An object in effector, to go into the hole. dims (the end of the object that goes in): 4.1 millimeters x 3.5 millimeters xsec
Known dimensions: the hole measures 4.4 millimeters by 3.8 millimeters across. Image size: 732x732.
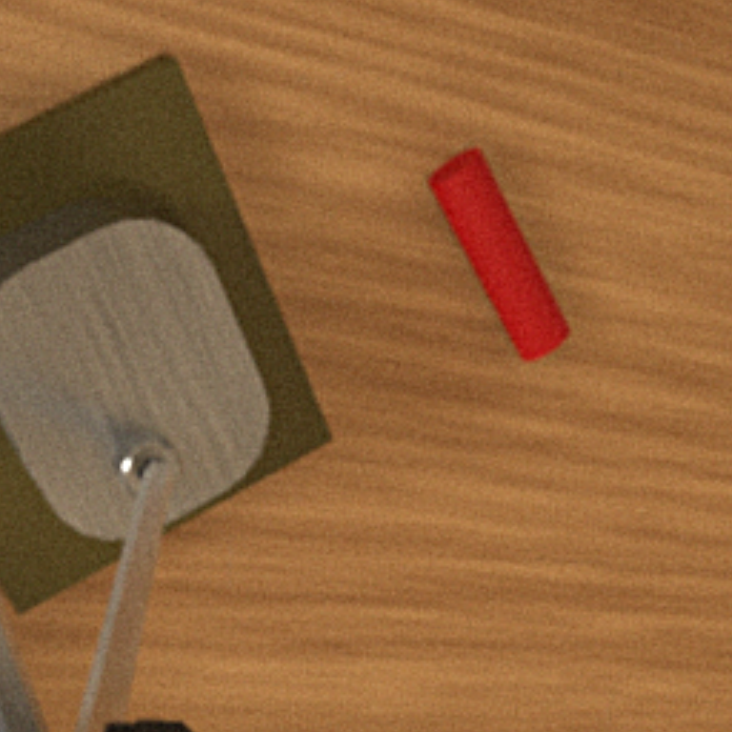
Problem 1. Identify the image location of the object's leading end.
(158, 474)
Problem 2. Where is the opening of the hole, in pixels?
(153, 472)
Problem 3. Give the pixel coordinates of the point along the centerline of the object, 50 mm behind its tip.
(117, 649)
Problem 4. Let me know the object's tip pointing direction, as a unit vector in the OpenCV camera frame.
[0.01, -0.33, 0.94]
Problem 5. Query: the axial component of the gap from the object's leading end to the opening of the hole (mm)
5 mm
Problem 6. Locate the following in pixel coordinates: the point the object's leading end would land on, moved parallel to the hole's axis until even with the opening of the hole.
(148, 463)
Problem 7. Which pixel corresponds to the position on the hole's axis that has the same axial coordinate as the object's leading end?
(163, 484)
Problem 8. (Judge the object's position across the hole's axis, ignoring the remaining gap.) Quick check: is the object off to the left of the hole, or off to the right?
It's off to the left.
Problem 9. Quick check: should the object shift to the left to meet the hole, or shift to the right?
It should shift to the right.
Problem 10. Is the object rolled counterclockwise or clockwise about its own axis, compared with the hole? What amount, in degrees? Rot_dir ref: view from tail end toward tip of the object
clockwise, 8.3°
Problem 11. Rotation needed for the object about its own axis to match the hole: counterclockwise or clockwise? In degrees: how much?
counterclockwise, 8.3°
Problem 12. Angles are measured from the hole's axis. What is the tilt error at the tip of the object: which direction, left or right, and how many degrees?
Right, 21.6°
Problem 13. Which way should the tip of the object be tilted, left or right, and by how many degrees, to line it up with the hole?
Left, 21.6 degrees
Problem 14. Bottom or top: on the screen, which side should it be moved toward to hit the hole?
bottom
